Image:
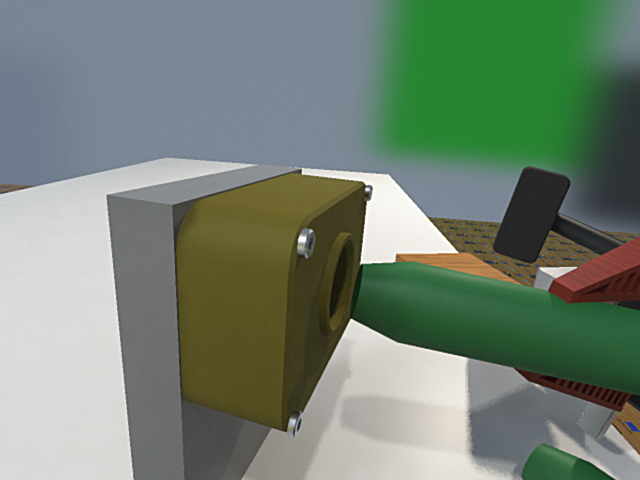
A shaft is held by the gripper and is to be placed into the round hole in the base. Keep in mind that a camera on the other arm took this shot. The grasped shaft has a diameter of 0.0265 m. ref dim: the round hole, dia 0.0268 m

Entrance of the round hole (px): [342, 285]
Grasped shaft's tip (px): [356, 290]
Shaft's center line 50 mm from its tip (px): [507, 323]
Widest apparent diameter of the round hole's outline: 79 px
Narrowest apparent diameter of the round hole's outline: 16 px
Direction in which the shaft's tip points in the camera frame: [-0.98, -0.21, 0.01]
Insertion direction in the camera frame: [-0.95, -0.15, 0.27]
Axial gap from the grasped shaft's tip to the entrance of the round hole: 5.6 mm
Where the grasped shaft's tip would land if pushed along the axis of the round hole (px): [339, 287]
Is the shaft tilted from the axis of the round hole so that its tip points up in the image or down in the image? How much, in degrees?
Up, 1°
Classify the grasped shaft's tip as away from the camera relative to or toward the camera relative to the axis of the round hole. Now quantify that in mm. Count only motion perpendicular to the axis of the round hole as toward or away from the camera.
Toward, 4.1 mm
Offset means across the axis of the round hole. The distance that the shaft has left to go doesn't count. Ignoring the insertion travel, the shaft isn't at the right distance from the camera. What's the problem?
It's too close to the camera.
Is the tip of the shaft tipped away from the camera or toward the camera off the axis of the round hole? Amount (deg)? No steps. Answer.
Toward, 16°
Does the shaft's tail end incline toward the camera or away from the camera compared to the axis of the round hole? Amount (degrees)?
Away, 16°
